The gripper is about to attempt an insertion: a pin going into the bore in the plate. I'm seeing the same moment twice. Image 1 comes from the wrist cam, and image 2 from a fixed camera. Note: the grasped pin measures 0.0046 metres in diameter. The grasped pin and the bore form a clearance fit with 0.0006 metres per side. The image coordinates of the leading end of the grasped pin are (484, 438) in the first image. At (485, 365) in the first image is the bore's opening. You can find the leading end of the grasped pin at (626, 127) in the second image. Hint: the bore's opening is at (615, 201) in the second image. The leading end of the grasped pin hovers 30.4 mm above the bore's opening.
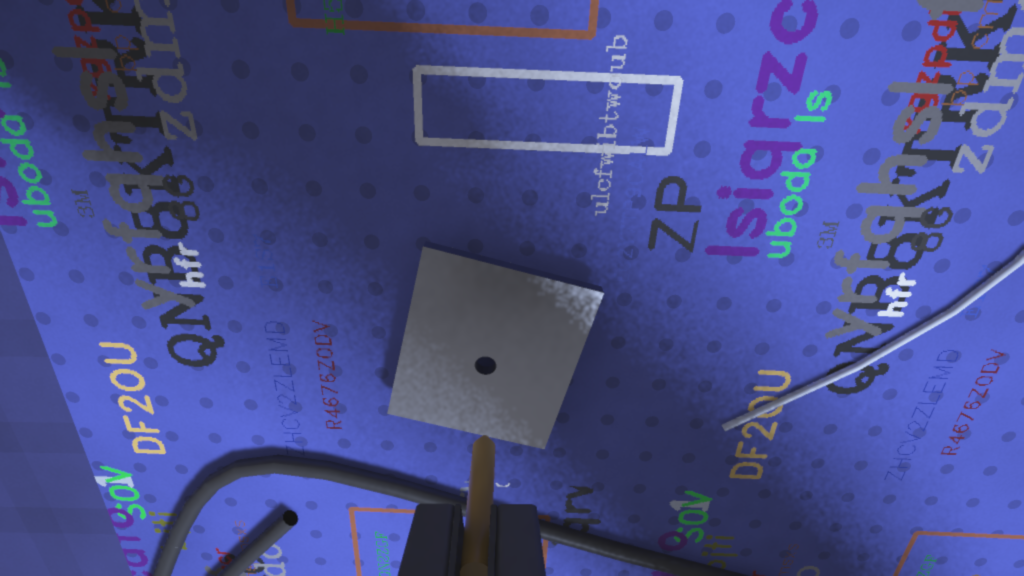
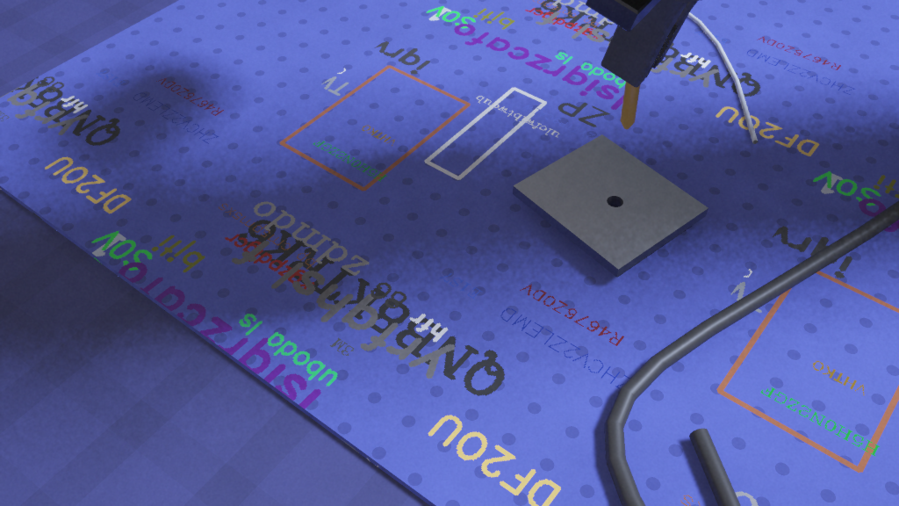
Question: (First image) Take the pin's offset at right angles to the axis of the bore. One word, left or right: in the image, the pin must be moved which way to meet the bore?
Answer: left
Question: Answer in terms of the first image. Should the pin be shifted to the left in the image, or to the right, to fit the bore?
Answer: It should be shifted to the left.
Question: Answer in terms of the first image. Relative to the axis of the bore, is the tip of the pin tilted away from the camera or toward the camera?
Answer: Away
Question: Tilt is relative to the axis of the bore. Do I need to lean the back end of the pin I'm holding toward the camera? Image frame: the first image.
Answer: No.
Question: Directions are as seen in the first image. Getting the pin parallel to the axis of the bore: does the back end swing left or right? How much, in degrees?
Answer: 1° left
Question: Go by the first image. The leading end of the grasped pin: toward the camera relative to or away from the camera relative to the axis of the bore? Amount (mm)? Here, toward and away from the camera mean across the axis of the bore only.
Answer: 2.1 mm toward
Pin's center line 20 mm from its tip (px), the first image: (479, 511)
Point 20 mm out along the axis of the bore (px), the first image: (479, 414)
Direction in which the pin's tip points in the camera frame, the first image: [0.00, -0.36, 0.93]
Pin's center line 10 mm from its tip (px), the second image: (630, 101)
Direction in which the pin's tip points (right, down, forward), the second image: [0.03, 0.71, 0.71]
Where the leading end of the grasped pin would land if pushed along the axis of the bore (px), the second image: (612, 196)
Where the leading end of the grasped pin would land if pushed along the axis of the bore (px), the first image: (492, 359)
